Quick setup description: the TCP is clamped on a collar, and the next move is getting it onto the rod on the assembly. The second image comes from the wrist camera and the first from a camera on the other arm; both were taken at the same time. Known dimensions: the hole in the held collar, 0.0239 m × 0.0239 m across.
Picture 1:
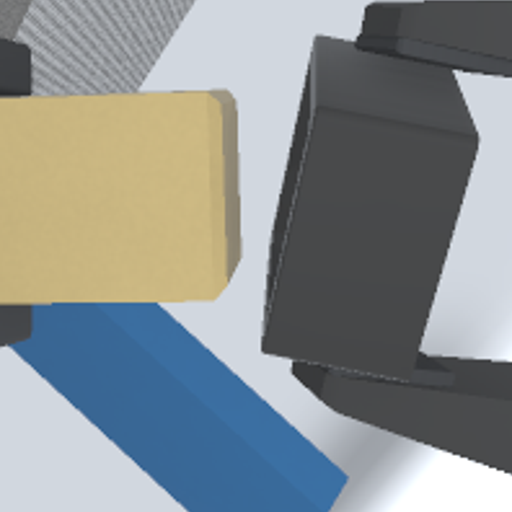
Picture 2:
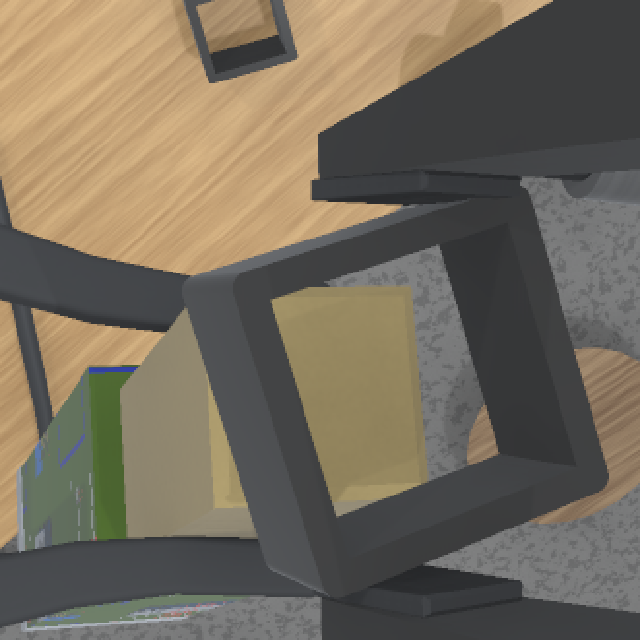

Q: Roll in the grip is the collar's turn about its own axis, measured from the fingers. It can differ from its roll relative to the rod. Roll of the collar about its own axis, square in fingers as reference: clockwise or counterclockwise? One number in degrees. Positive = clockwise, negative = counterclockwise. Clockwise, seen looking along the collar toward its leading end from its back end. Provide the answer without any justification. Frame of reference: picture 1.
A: -17
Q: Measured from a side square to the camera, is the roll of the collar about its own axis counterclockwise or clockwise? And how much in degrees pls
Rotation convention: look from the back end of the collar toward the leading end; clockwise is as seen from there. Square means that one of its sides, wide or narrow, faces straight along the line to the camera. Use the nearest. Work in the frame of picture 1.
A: Counterclockwise, 23 degrees
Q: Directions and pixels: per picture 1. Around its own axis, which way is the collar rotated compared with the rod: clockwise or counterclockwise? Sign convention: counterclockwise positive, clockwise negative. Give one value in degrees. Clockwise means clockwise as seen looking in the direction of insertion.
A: +17
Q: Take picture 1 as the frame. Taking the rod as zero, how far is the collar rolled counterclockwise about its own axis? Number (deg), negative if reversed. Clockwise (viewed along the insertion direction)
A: +17
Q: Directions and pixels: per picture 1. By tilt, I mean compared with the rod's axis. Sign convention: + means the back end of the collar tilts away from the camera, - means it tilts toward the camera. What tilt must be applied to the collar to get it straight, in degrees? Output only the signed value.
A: -6
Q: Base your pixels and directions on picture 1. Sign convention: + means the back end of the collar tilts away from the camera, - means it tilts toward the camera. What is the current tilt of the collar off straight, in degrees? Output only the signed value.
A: +6
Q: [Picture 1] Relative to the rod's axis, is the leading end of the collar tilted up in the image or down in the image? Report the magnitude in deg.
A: Up, 12 degrees
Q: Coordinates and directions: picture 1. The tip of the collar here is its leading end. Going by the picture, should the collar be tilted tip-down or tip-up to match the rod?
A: tip-down
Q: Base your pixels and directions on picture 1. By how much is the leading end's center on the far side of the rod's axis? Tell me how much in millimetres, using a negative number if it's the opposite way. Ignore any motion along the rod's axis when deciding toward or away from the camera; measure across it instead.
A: +2.7
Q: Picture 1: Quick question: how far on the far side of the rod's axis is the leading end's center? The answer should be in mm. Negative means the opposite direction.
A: +2.7
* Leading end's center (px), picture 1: (289, 185)
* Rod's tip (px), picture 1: (232, 186)
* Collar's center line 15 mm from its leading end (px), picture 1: (414, 209)
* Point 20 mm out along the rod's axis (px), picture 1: (406, 183)
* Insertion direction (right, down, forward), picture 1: [-0.99, 0.02, 0.12]
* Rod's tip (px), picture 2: (319, 390)
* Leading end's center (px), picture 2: (363, 380)
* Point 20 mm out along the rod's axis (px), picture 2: (375, 351)
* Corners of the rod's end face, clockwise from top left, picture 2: (218, 297), (404, 295), (419, 482), (230, 492)
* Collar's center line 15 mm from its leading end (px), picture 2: (422, 386)
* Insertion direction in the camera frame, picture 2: [-0.33, 0.22, 0.92]
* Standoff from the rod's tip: 6.5 mm
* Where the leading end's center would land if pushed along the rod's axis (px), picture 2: (345, 392)
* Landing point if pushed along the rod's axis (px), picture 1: (234, 186)
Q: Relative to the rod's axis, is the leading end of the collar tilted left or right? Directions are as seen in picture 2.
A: Left
